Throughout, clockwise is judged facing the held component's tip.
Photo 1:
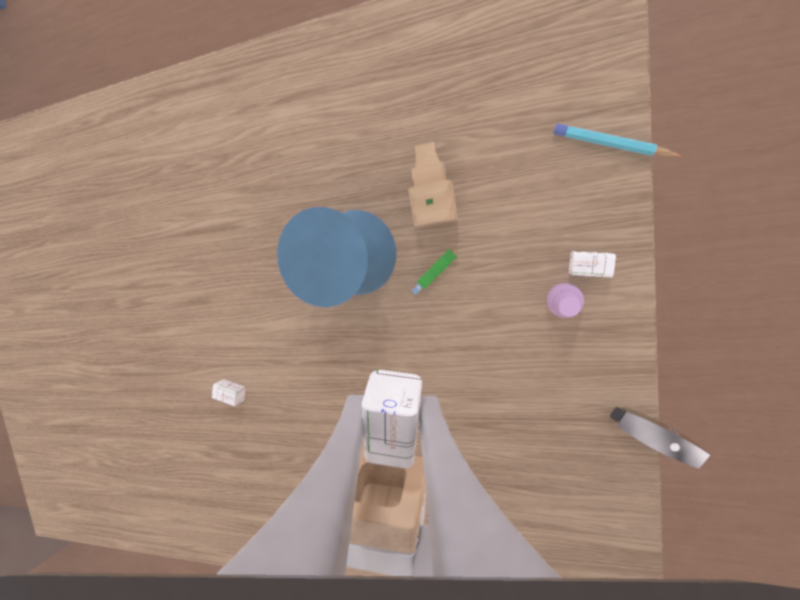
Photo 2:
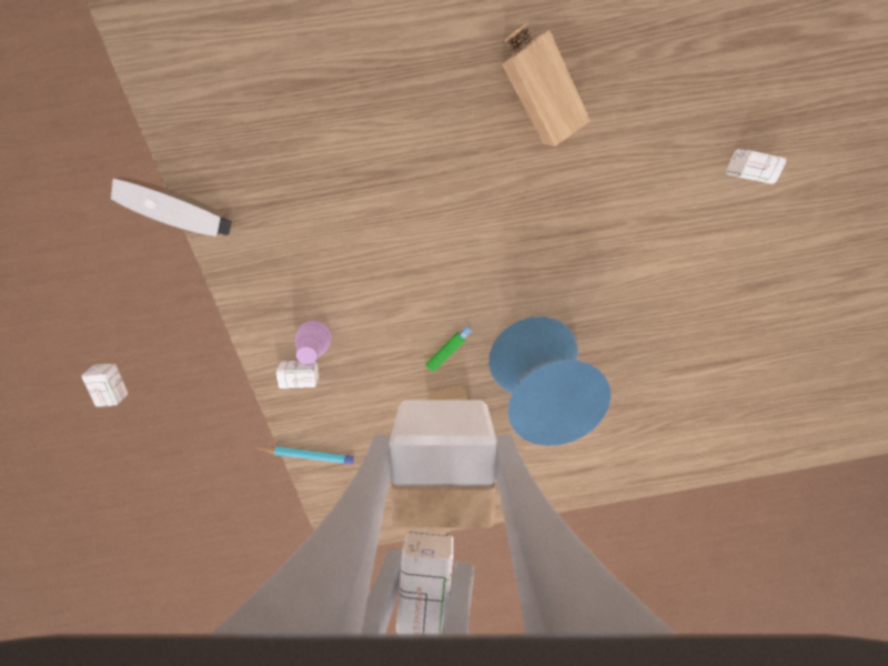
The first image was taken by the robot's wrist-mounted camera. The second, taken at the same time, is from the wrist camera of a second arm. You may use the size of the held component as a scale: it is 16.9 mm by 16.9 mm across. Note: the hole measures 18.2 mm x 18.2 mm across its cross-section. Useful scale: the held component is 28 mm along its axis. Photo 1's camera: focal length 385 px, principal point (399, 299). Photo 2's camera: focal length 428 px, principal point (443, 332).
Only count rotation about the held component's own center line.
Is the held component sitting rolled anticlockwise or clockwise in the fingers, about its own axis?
anticlockwise
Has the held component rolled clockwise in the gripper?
no
